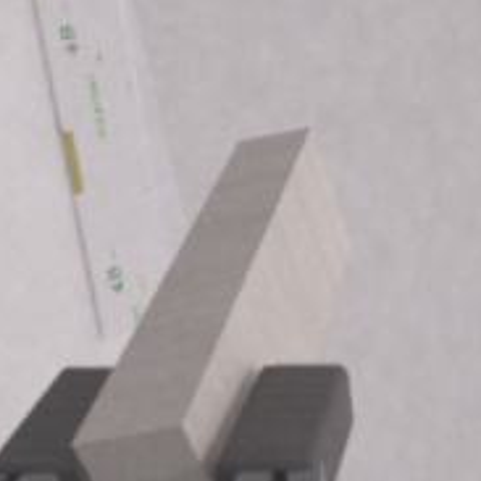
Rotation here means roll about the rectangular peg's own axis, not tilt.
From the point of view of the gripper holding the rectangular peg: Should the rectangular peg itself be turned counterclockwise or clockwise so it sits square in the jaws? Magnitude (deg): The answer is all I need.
Clockwise, 11°

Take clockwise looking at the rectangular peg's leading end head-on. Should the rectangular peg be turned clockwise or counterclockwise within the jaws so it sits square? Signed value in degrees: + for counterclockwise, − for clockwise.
11

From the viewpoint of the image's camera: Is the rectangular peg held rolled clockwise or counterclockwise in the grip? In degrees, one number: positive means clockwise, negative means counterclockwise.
-11
